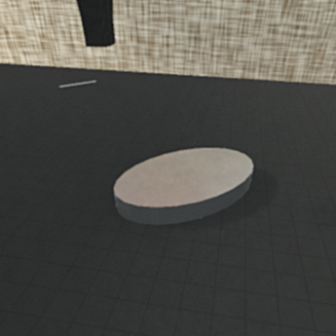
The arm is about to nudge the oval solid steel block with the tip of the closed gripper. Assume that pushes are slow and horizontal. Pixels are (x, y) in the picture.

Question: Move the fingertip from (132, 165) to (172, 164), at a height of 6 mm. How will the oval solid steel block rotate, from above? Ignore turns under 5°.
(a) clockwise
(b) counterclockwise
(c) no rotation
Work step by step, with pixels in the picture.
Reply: In the picture, it goes mostly right.
The center of mass is at (188, 181).
The push's line passes above the center of mass.
Pushing right, above the center of mass, turns it clockwise.
Answer: a
